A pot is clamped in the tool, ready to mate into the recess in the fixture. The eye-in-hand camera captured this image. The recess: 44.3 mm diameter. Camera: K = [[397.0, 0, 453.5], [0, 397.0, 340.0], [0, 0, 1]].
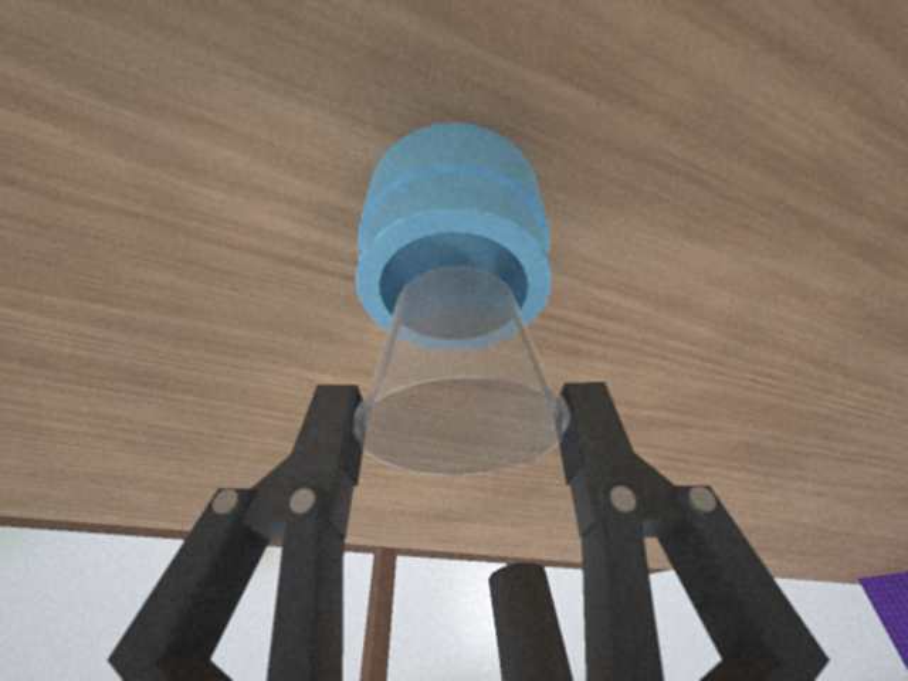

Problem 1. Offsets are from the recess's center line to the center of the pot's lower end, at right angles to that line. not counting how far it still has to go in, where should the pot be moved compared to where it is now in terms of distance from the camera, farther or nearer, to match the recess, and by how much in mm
nearer, 5.1 mm
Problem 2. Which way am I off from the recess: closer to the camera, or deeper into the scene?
Deeper into the scene.
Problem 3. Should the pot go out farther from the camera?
No
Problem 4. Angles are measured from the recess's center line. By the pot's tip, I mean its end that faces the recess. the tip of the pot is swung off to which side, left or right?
left
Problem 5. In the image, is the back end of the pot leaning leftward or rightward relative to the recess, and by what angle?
Rightward, 2°
